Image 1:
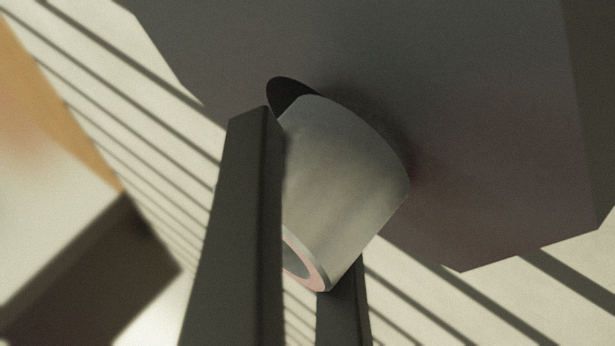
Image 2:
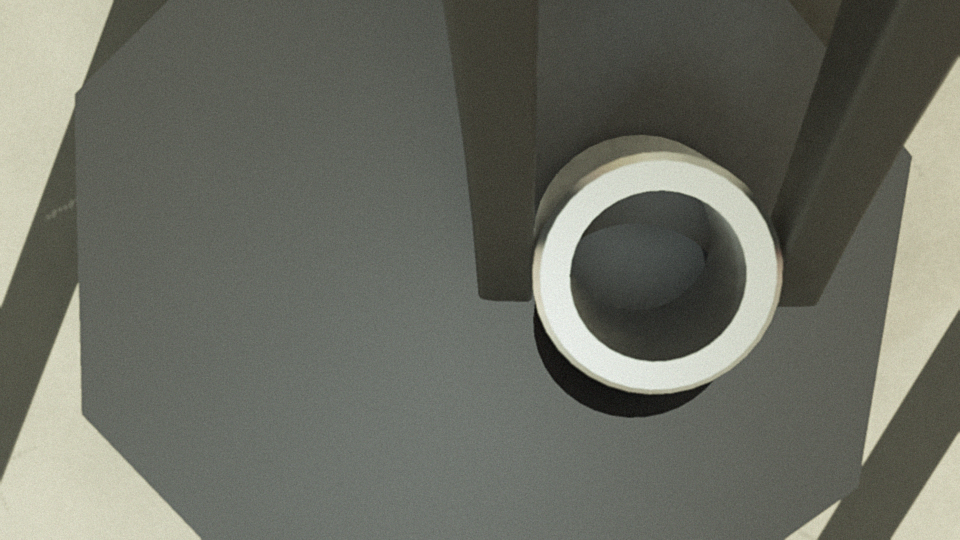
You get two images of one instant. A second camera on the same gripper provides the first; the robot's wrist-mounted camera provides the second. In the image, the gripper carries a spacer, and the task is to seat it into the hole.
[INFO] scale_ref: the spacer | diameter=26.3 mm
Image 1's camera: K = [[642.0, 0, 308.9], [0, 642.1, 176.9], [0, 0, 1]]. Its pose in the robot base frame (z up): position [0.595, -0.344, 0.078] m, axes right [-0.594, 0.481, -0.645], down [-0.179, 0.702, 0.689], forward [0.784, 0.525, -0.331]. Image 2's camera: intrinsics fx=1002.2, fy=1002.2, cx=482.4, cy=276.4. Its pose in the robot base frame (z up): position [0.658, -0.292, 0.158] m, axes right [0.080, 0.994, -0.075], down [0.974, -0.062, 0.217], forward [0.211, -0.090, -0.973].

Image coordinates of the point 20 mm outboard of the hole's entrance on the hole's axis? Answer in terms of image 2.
(646, 369)

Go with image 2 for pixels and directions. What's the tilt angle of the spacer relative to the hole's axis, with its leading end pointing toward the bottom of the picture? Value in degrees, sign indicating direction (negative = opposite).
-0.1

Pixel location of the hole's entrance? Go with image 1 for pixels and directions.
(317, 130)

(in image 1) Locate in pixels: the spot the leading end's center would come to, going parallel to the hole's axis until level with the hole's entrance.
(358, 141)

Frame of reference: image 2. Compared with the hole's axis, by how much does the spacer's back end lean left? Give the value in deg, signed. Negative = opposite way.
-1.3

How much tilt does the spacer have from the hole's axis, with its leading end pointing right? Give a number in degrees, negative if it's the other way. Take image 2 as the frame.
-1.3

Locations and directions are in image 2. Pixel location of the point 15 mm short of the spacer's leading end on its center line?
(649, 263)

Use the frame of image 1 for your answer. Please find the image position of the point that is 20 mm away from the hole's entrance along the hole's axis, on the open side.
(247, 202)

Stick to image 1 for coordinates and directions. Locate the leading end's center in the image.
(349, 150)

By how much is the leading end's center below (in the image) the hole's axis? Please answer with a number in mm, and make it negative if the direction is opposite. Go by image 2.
-11.7

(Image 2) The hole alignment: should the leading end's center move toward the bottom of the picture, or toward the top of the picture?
Down

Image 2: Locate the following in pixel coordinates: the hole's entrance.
(633, 322)

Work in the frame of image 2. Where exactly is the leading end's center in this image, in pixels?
(636, 239)

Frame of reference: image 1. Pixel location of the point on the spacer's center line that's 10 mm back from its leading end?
(314, 189)

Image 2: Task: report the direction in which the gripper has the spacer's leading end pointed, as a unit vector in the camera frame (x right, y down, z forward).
[0.05, -0.22, 0.97]

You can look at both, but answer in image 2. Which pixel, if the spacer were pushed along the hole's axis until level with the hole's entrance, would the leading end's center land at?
(635, 235)

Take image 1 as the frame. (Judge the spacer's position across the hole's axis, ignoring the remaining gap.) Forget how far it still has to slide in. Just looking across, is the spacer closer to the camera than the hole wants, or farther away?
closer

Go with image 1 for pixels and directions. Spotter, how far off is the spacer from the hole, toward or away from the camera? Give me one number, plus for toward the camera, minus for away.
+9.4 mm
